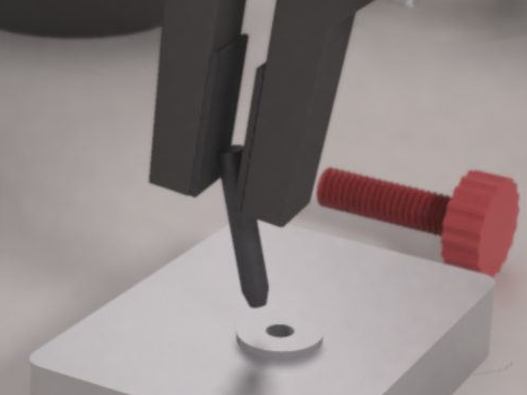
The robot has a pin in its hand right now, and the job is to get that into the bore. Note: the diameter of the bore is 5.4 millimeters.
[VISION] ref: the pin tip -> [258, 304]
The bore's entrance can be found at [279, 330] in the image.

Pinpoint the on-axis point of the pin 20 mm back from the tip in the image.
[239, 203]
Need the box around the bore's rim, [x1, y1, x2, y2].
[265, 324, 294, 337]
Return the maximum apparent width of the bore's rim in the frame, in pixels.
29
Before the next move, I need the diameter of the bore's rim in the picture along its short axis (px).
13
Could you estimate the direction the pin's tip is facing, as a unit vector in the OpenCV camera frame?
[0.14, 0.94, 0.32]
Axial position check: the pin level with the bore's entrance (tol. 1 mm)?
No
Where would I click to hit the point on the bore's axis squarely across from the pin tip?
[280, 307]
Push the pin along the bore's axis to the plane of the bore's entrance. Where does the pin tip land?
[257, 328]
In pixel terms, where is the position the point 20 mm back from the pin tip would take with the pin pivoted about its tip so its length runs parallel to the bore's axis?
[261, 205]
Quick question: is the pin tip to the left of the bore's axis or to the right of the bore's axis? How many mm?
4.2 mm left
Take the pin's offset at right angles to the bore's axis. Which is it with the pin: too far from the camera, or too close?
Too far from the camera, 0.8 mm.
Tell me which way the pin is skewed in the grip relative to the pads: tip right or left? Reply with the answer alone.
Right
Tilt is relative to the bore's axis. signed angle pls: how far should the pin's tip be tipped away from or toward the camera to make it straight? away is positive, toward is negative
+5°
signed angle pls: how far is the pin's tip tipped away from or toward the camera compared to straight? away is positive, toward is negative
-5°
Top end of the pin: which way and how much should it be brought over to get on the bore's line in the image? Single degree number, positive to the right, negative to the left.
11°
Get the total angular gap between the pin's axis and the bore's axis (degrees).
12
